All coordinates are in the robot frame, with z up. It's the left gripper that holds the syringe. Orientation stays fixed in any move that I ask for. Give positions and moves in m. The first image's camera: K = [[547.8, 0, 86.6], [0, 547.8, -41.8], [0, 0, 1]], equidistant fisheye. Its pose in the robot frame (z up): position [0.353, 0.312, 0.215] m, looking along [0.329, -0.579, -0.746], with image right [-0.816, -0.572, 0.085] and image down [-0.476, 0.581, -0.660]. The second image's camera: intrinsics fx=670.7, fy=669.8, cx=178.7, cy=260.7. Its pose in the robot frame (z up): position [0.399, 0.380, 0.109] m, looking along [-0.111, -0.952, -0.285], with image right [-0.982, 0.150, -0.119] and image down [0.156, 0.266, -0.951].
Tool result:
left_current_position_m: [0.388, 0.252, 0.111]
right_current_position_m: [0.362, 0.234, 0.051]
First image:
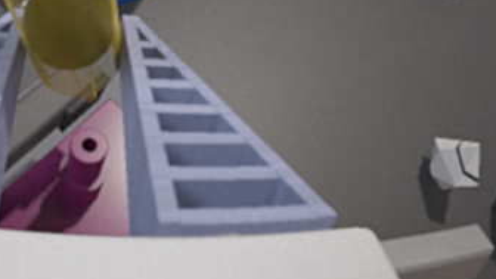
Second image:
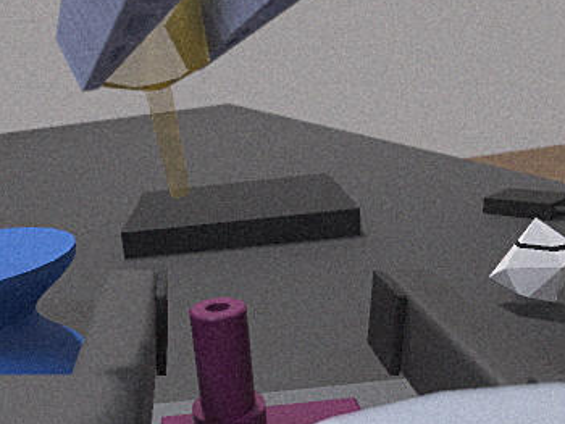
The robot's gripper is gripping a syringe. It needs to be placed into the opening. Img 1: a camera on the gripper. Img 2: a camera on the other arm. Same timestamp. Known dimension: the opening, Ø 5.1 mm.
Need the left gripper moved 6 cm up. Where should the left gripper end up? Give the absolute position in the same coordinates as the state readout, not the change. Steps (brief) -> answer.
Now at [0.388, 0.252, 0.111]
Move by [0.000, 0.000, 0.060]
x: 0.388 + 0.000 = 0.388
y: 0.252 + 0.000 = 0.252
z: 0.111 + 0.060 = 0.171
Answer: [0.388, 0.252, 0.171]
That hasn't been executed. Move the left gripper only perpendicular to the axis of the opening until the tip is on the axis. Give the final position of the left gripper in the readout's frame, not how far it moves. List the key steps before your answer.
Now at [0.388, 0.252, 0.111]
Move by [-0.004, 0.003, 0.000]
x: 0.388 - 0.004 = 0.384
y: 0.252 + 0.003 = 0.255
z: 0.111 + 0.000 = 0.111
Answer: [0.384, 0.255, 0.111]
